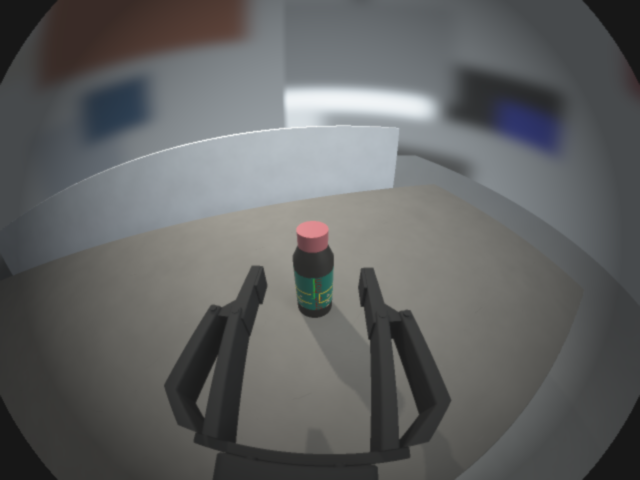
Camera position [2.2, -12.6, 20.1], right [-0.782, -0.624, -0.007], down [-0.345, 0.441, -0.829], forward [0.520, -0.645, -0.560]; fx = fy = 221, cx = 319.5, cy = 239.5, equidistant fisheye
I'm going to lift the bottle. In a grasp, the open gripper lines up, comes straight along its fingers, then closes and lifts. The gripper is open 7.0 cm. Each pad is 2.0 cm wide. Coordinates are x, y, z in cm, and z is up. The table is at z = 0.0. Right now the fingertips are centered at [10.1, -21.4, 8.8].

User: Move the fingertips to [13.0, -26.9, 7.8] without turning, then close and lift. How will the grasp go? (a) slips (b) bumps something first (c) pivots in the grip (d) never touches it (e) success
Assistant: e

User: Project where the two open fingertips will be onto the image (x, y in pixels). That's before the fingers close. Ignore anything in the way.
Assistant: [290, 240] and [361, 241]
